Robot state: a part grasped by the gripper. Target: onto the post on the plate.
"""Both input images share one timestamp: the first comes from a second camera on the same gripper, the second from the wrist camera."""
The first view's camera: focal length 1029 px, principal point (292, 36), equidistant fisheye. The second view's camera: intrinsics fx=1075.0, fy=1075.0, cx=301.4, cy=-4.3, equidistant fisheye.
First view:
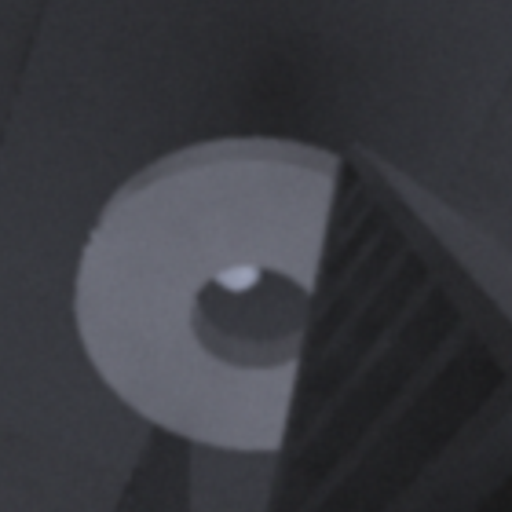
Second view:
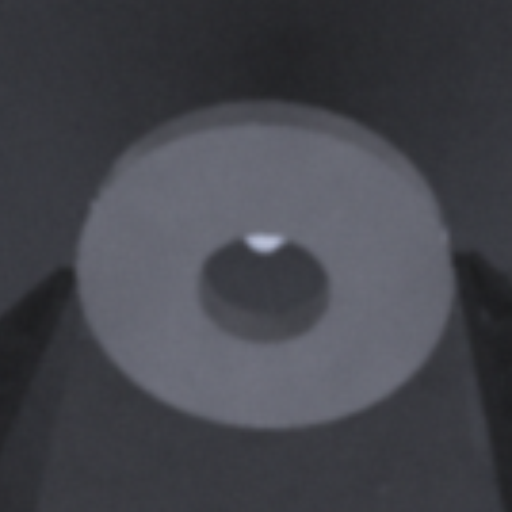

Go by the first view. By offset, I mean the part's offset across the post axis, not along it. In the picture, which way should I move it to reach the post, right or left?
left
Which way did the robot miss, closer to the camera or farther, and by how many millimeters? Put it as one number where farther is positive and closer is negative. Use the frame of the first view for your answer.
+1.5 mm
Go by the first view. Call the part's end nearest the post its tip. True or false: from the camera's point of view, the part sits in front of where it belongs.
False
